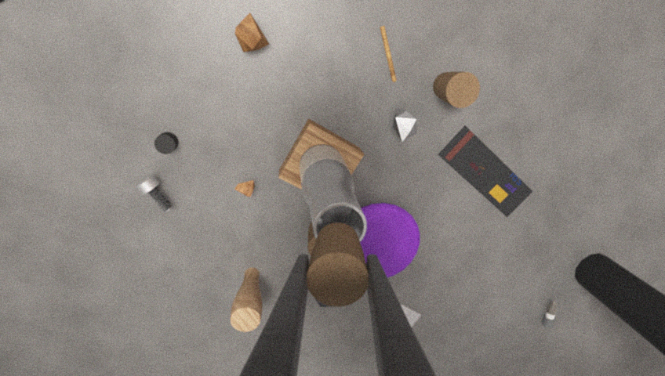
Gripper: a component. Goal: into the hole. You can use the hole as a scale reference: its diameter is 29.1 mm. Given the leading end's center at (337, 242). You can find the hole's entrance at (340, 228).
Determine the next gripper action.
Swing the component's rear end 6.8° right and 2.5° farther from the camera, pivoting on its leading end. Move the component 3.8 mm right and 1.9 mm closer to the camera. Then slide it straight in.

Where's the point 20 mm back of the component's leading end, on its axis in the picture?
(337, 259)

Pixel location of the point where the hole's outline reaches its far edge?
(345, 248)

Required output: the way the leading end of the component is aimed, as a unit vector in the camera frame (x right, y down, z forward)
[0.00, -0.33, 0.94]

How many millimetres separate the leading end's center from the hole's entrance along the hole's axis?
12.3 mm

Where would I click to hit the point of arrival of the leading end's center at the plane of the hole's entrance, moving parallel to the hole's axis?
(335, 232)
